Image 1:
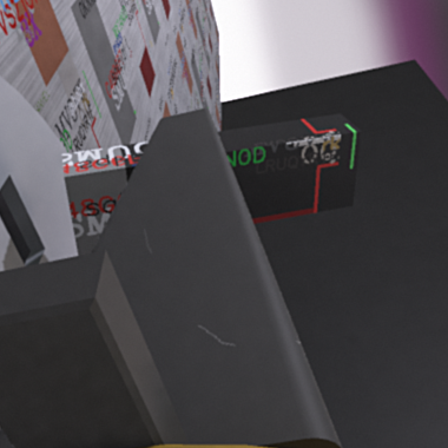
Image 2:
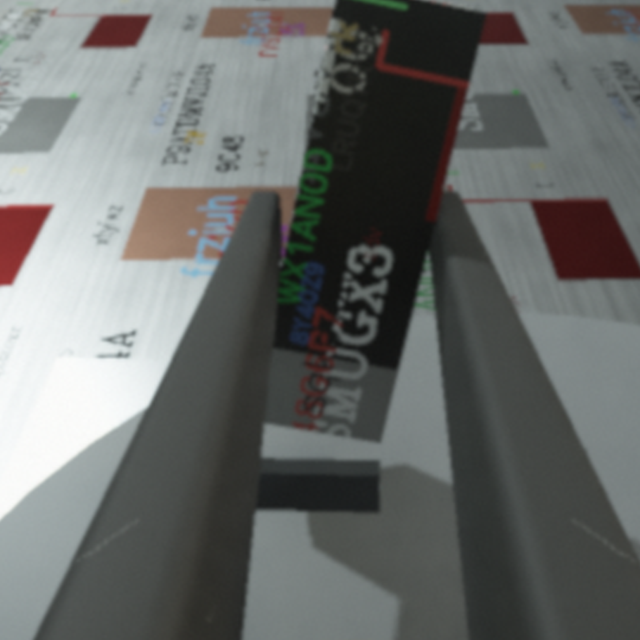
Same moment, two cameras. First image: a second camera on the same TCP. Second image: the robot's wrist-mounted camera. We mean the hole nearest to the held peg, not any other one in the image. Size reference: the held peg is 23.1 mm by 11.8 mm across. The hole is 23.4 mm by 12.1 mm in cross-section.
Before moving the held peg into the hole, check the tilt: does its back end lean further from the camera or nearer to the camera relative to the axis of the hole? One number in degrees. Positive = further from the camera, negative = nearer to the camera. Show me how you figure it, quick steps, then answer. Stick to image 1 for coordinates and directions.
If it were straight, the held peg would be seen about 68° from end-on
It's seen about 88° from end-on
Its back end leans 88 - 68 = 20° further from the camera, so its tip points nearer to the camera
Answer: 20
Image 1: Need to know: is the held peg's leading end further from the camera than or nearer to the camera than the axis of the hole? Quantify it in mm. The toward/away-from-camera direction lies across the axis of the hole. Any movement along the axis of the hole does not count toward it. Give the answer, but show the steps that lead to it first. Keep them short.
Image 1: tip at [70, 205], hole at [20, 227]
Image 2: tip at [317, 415], hole at [315, 484]
Let g be the gap along the axis, d the offset away from image 1's camera, and s the offset downward in image 1
s ≈ -3.0 mm
In image 1 it looks 12.5 mm out along the axis: 0.89 g + 0.45 d + 0.01 s = 12.5
In image 2 it looks 0.7 mm across the axis (right is positive): 0.59 d + 0.81 s = 0.7
Solving: g = 11.4 mm, d = 5.3 mm
Answer: 5.3 mm further
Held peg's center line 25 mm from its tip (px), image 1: [167, 189]
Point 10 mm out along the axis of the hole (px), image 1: [58, 219]
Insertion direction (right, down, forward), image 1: [-0.97, 0.20, 0.15]
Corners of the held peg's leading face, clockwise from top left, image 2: [256, 389], [377, 410], [380, 443], [251, 421]
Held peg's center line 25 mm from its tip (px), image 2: [345, 289]
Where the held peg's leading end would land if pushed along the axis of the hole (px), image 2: [318, 459]
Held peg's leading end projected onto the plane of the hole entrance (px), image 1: [28, 213]
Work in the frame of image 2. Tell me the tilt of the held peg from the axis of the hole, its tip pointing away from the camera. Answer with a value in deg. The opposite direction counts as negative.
-15
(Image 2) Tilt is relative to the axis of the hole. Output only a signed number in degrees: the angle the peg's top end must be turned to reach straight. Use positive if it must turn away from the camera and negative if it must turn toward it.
-15
